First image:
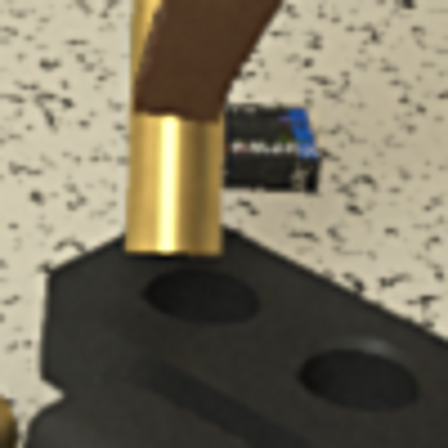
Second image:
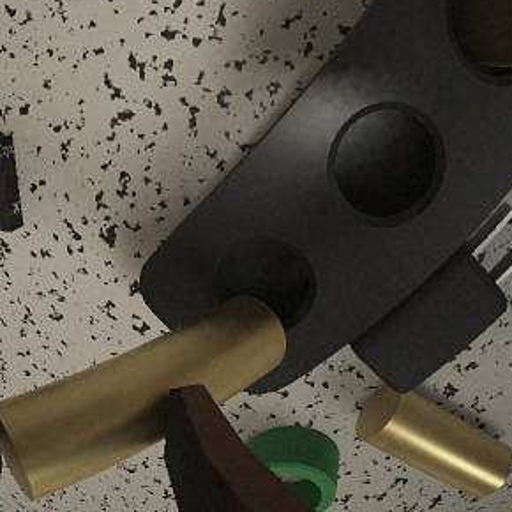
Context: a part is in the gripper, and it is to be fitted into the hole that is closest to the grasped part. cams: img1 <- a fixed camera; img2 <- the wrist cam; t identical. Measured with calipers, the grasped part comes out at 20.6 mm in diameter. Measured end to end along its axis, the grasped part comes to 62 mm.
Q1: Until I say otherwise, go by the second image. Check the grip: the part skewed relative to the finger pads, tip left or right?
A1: Right
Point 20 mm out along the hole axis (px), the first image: (214, 209)
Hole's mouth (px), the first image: (203, 289)
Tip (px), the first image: (172, 253)
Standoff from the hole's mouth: 8.6 mm
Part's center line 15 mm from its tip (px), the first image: (174, 183)
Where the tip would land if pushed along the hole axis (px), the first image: (168, 287)
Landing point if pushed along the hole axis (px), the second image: (258, 315)
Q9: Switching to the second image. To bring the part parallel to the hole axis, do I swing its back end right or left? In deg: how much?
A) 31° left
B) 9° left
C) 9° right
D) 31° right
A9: D
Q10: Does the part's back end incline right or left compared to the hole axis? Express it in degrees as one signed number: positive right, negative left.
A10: -31
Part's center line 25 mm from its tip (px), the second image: (172, 380)
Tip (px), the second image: (252, 333)
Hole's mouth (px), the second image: (259, 289)
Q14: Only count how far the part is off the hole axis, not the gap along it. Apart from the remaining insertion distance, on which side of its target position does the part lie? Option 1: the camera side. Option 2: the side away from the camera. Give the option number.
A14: 2
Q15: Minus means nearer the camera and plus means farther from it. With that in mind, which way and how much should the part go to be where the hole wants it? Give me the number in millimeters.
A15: -7.5 mm
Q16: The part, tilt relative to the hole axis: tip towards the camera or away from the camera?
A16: Towards
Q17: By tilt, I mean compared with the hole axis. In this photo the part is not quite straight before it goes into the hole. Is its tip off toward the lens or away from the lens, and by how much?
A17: Toward the lens, 9°
